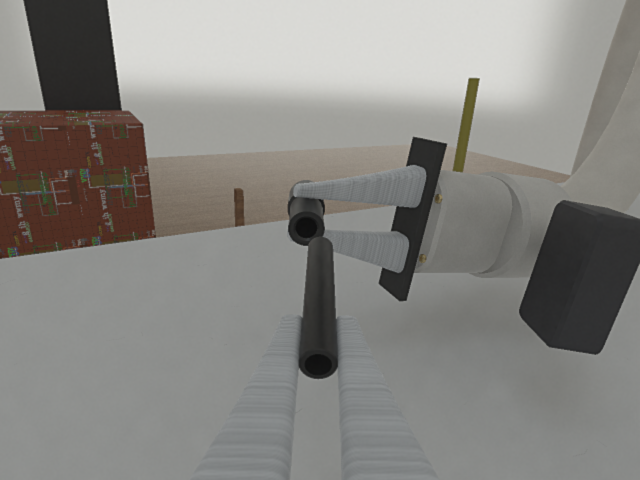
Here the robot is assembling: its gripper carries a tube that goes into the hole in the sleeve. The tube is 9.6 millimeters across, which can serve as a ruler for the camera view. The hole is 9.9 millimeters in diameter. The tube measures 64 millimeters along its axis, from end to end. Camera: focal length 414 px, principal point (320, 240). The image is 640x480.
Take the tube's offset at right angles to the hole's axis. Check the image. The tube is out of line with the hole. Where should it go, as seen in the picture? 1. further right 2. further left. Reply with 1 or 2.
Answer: 2
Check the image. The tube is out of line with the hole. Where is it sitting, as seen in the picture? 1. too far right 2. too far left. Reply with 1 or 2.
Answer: 1
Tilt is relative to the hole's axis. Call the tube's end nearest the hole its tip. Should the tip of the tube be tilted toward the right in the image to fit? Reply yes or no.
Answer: no
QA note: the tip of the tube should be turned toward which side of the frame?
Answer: Left
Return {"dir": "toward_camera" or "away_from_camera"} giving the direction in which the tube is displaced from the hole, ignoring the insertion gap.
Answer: {"dir": "toward_camera"}
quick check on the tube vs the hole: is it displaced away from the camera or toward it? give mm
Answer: toward the camera, 2.8 mm
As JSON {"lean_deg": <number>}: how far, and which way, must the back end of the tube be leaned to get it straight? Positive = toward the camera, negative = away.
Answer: {"lean_deg": 3.6}
